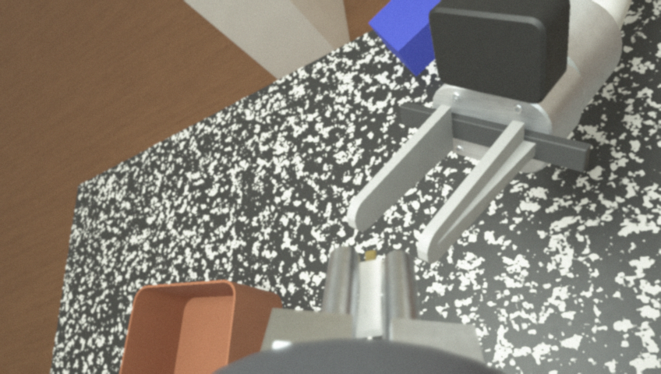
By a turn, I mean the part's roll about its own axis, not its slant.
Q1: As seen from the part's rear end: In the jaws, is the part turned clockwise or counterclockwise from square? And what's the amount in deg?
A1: Counterclockwise, 17 degrees
